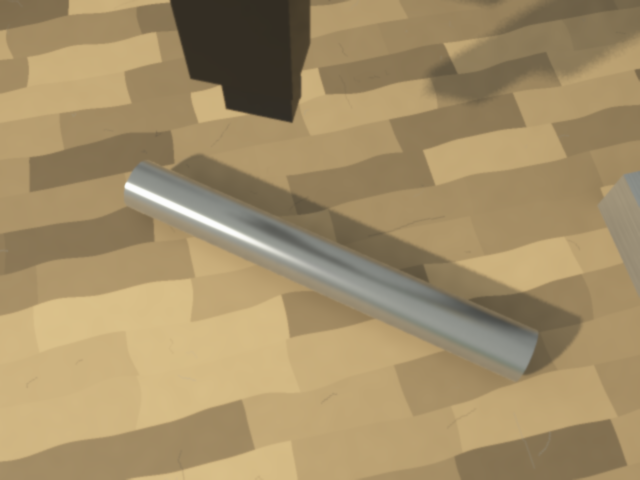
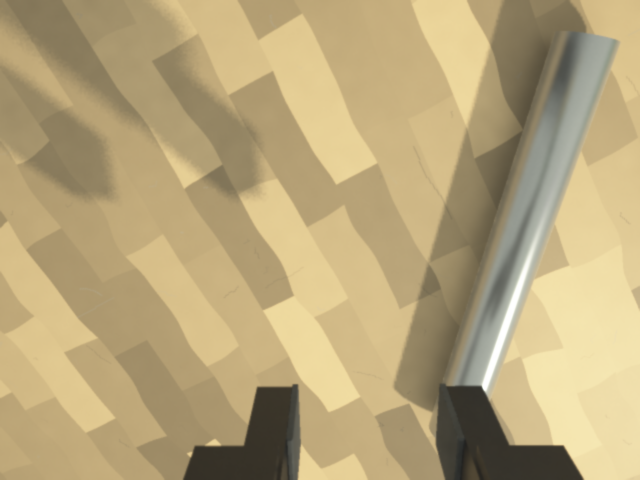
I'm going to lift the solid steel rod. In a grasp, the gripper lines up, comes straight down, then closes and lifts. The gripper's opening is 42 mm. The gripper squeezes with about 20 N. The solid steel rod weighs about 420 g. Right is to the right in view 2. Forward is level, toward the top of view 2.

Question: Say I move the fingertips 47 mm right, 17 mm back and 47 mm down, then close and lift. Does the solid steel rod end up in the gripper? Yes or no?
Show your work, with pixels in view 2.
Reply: Open fingertips: (422, 373) and (527, 373)
Their height above the table: 17 mm
Way in: clear.
The fingers overlap it by 4 mm from their tips.
They meet a corner or a slope.
That's too steep for friction to hold.
Answer: No

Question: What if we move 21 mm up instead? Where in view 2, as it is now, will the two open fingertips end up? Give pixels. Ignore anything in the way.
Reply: (295, 464) and (452, 464)

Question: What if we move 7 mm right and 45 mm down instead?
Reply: (324, 338) and (432, 337)

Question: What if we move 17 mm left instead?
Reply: (244, 413) and (381, 413)
